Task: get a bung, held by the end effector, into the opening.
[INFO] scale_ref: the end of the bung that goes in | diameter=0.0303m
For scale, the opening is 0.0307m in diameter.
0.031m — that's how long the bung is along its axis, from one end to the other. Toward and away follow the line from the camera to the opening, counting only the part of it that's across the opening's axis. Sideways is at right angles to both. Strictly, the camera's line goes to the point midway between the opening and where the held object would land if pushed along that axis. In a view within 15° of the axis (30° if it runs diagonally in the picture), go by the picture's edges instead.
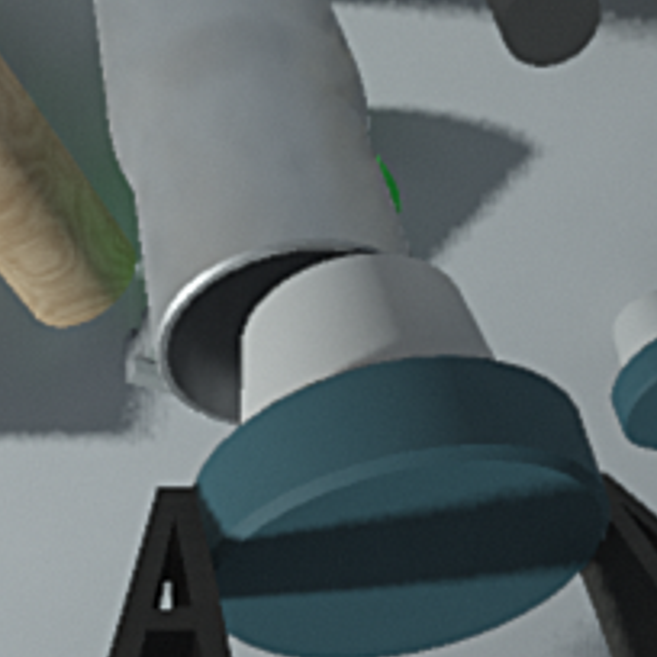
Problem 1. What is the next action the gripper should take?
Move the bung 7.2 mm left and 2.0 mm away from the camera. Then push it straight in.
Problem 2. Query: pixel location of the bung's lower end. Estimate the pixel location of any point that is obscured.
(355, 334)
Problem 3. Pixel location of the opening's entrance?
(294, 344)
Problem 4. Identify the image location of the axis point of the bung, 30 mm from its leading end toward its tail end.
(407, 564)
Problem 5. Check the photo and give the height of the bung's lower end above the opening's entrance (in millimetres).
2.5 mm
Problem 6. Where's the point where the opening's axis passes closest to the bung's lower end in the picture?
(298, 360)
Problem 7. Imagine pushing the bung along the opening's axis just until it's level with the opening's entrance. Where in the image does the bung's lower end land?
(350, 318)
